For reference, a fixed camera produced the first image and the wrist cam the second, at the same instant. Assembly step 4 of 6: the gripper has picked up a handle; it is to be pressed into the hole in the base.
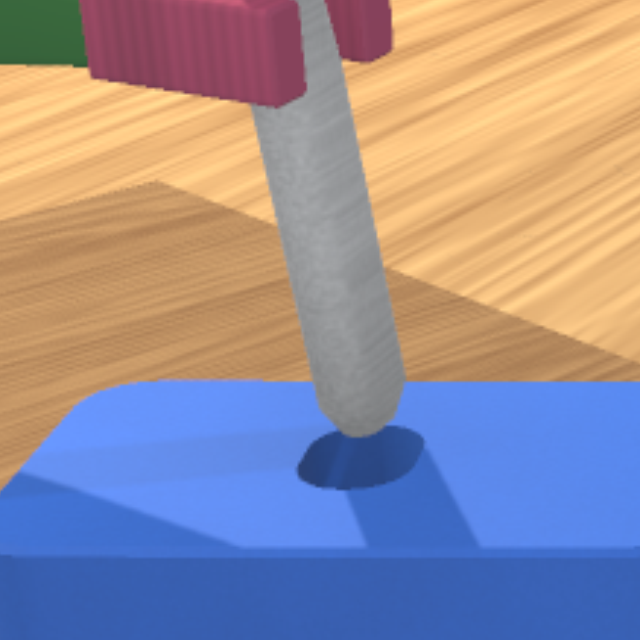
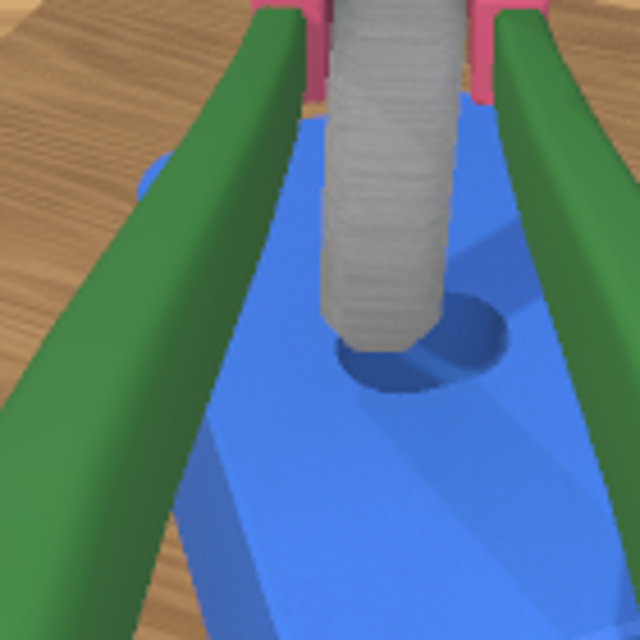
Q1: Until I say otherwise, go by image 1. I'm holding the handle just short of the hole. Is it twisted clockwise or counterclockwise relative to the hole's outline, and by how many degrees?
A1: Clockwise, 19 degrees.
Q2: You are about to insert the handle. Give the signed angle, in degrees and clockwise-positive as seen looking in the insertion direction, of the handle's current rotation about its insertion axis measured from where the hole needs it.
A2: +19°
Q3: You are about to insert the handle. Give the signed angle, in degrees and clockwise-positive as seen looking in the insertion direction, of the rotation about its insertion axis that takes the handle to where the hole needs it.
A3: -19°
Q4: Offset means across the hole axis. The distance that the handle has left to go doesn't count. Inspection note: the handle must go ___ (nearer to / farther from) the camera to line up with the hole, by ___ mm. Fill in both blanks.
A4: Nearer to, 4.6 mm
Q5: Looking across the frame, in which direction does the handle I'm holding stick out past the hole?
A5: To the right.
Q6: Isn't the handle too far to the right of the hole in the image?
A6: Yes
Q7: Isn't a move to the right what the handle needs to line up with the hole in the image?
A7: No
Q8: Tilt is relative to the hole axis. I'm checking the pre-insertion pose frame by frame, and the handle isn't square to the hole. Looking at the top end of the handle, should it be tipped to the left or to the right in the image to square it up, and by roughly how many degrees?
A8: To the right, about 5°
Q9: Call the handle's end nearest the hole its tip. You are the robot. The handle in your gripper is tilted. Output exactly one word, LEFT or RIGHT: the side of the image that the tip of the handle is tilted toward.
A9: RIGHT
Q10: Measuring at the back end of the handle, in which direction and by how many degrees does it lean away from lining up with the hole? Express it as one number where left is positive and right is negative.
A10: +5°
